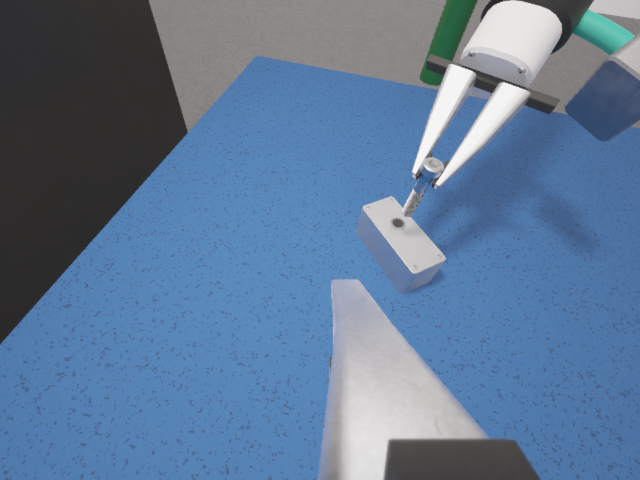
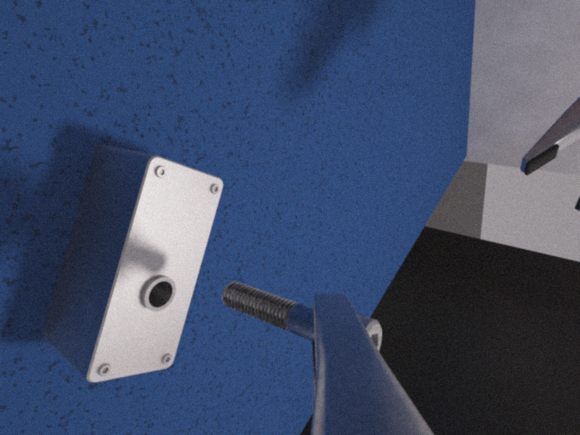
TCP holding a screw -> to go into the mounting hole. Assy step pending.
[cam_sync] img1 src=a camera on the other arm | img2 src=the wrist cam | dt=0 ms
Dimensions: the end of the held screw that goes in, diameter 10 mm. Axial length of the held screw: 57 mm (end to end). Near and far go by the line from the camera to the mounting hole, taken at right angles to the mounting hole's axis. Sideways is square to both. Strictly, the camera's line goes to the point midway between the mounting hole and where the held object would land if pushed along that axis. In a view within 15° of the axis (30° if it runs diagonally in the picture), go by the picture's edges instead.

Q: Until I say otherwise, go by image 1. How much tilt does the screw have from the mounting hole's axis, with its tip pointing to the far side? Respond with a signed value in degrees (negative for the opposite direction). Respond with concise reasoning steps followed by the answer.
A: Tip at (406, 213)
50 mm back along its center line: (429, 171)
If it were straight, that would be at (427, 168)
The difference has a component of 1.3 px to the near side
At about 0.84 px/mm, that's 1.3 / 0.84 = 1.5 mm
Its tail end leans asin(1.5 / 50) = 2° that way, so its tip points to the far side
Answer: 2
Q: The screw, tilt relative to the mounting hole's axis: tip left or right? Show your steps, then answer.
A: Tip at (406, 213)
50 mm back along its center line: (429, 171)
If it were straight, that would be at (427, 168)
The difference has a component of 3.7 px right
At about 1.39 px/mm, that's 3.7 / 1.39 = 2.7 mm
Its tail end leans asin(2.7 / 50) = 3° that way, so its tip points left
Answer: Left
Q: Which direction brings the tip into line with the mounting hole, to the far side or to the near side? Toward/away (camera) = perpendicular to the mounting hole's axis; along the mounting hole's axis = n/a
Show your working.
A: Image 1: tip at (406, 213), mounting hole at (397, 223)
Image 2: tip at (231, 293), mounting hole at (160, 294)
Let g be the gap along the axis, d the offset away from image 1's camera, and s the offset to the right in image 1
s ≈ 3.4 mm
In image 1 it looks 10.7 mm out along the axis: 0.69 g + 0.72 d - 0.01 s = 10.7
In image 2 it looks 21.6 mm out along the axis: 0.67 g - 0.38 d - 0.64 s = 21.6
Solving: g = 28.5 mm, d = -12.4 mm
Answer: Far side
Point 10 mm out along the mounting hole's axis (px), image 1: (400, 216)
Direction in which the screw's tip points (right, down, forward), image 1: [-0.09, 0.55, 0.83]
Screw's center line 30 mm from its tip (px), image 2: (295, 318)
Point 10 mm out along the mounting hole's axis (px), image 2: (176, 302)
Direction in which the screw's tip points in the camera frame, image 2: [-0.80, -0.15, 0.58]
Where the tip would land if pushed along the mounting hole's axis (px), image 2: (183, 270)
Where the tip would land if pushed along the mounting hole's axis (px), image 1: (397, 233)
